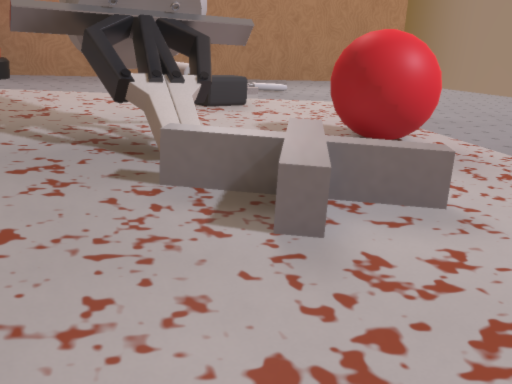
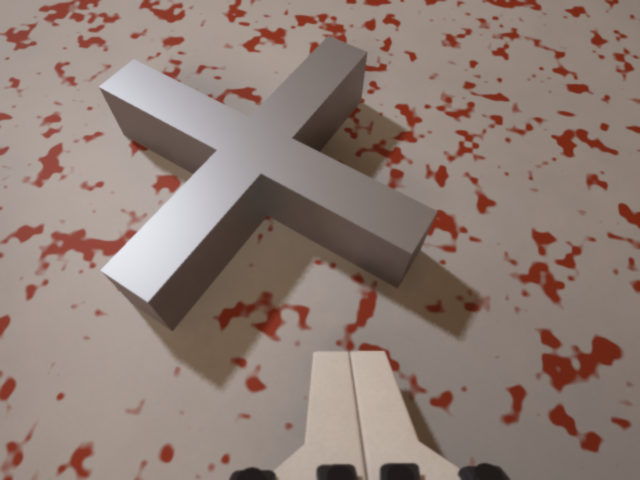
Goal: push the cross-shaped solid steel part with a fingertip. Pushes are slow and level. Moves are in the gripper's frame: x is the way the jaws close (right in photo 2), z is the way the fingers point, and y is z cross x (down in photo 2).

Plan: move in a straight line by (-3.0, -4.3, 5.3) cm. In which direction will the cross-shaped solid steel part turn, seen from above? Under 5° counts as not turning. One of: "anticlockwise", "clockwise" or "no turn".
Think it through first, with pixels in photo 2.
The push goes from (349, 370) to (249, 163).
In photo 2, it goes mostly up.
The center of mass is at (258, 167). Projected to the push's height, it's at (260, 178).
The push's line passes through the center of mass.
Pushing up, through the center of mass, slides it with almost no turn.
Answer: no turn
